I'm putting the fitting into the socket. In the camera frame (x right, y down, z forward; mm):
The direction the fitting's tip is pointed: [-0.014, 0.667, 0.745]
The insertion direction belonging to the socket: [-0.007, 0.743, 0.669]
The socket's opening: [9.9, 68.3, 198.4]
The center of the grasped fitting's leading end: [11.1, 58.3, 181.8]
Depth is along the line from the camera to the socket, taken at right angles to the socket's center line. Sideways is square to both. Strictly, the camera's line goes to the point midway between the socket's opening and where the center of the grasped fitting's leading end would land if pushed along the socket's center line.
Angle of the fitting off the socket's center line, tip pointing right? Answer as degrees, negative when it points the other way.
-1.1
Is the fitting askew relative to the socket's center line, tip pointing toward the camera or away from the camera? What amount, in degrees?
away, 6.1 degrees
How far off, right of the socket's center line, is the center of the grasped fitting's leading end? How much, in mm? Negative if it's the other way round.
+1.7
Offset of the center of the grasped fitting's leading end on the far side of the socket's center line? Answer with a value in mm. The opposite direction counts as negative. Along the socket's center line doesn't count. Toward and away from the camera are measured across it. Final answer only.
-5.5
